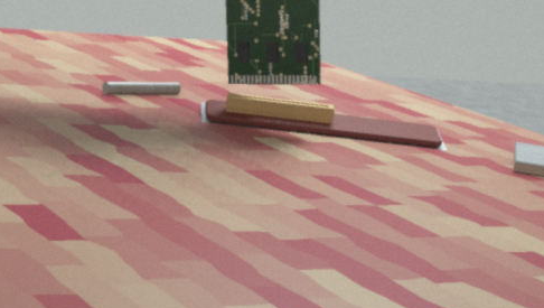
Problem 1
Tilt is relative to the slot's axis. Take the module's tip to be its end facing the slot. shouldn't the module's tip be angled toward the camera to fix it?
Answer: no
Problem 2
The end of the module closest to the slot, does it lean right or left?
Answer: It leans right.
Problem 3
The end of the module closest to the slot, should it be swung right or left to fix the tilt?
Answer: It should be swung left.
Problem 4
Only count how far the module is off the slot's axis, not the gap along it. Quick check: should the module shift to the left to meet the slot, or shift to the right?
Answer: It should shift to the right.
